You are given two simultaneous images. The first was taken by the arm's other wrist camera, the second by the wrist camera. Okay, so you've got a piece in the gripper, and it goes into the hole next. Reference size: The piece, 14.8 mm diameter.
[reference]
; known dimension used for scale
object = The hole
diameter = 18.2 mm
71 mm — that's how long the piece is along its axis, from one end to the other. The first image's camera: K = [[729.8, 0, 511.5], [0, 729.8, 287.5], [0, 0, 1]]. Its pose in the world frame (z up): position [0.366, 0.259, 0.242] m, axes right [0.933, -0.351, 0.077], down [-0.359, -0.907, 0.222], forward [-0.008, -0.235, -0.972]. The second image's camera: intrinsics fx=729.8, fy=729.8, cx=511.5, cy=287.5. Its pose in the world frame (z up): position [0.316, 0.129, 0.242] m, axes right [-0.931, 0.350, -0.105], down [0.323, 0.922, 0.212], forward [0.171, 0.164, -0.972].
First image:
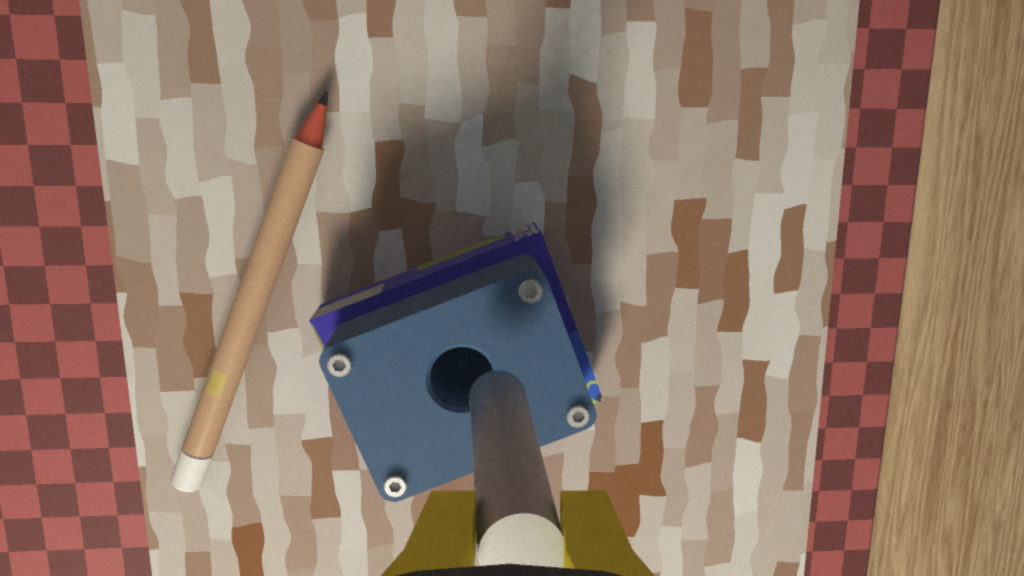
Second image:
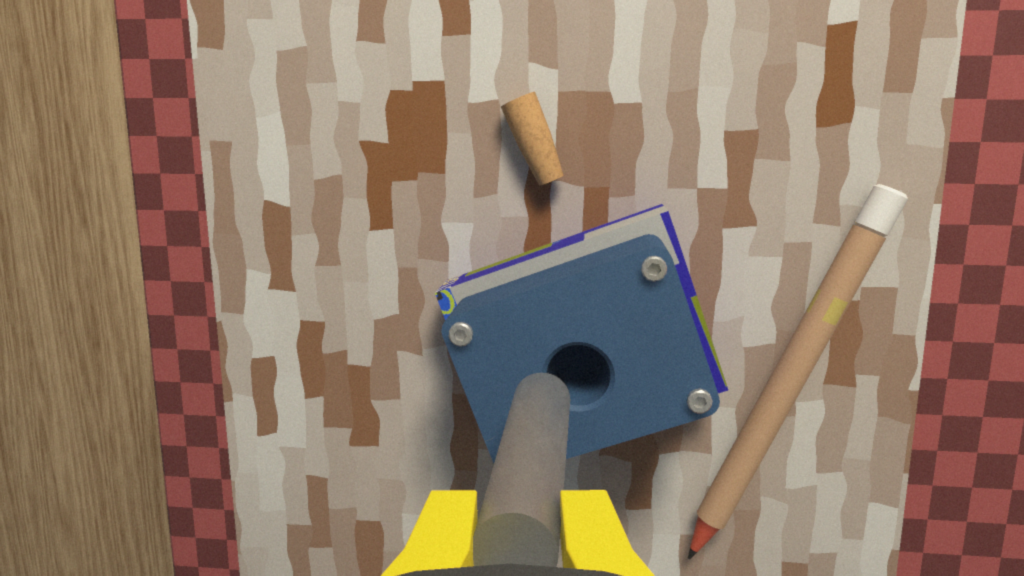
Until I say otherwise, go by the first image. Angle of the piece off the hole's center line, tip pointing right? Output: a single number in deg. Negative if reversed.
0
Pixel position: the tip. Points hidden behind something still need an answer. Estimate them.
(497, 397)
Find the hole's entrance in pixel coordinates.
(461, 378)
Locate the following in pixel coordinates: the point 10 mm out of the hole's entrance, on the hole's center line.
(462, 391)
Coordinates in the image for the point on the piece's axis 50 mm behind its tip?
(512, 491)
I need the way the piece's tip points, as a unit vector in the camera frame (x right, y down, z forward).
[-0.08, -0.22, 0.97]
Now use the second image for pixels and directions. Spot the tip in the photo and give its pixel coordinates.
(542, 399)
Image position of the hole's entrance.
(578, 377)
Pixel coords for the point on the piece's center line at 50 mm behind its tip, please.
(525, 492)
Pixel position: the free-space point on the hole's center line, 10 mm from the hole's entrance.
(577, 389)
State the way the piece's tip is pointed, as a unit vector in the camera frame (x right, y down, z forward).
[0.11, -0.21, 0.97]
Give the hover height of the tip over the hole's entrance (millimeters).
16.7 mm
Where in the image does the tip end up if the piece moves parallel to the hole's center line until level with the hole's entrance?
(545, 378)
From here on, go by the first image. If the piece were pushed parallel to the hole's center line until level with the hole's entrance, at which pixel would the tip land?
(494, 375)
